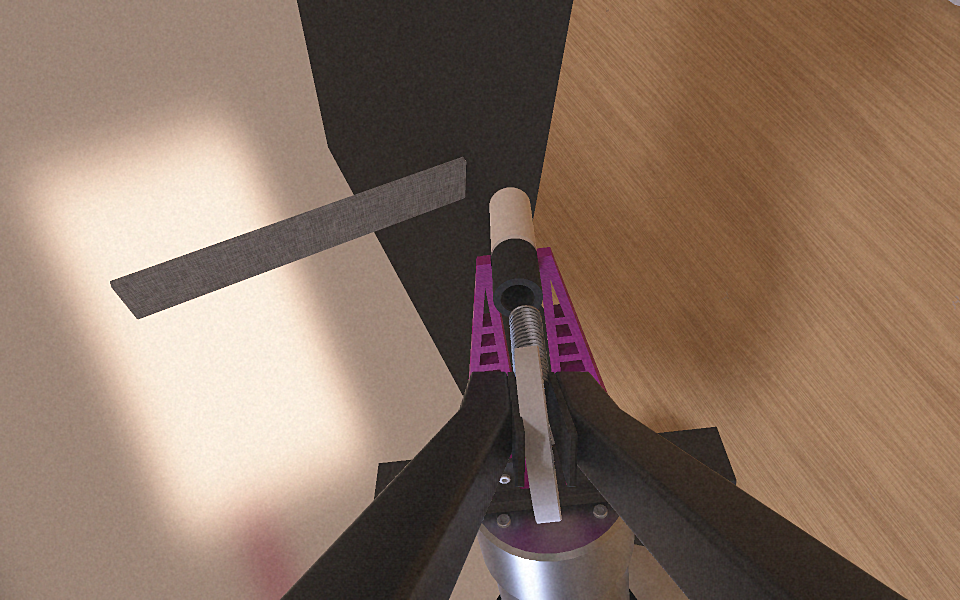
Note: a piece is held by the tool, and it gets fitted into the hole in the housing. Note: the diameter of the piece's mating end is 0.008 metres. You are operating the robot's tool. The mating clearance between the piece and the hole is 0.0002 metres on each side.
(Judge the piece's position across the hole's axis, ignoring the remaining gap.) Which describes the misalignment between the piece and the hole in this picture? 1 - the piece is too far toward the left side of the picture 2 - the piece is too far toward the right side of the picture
2

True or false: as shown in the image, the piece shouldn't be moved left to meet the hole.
False

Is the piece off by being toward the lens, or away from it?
Toward the lens, 1 mm.

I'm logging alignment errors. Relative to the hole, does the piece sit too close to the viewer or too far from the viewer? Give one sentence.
It sits too close to the viewer.

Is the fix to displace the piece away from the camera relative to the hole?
Yes
